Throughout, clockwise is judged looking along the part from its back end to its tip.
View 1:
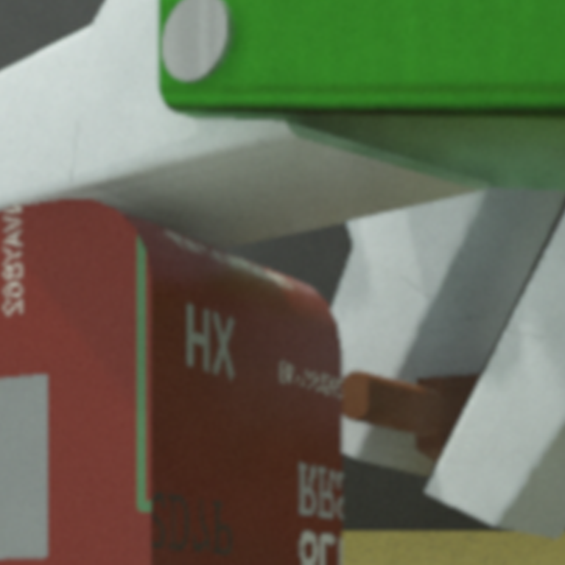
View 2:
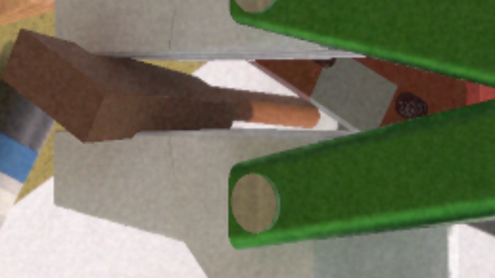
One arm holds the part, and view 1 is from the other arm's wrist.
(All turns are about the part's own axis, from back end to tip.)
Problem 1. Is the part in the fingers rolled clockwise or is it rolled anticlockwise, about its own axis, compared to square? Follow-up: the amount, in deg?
27° clockwise
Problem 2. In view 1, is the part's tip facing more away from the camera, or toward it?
toward
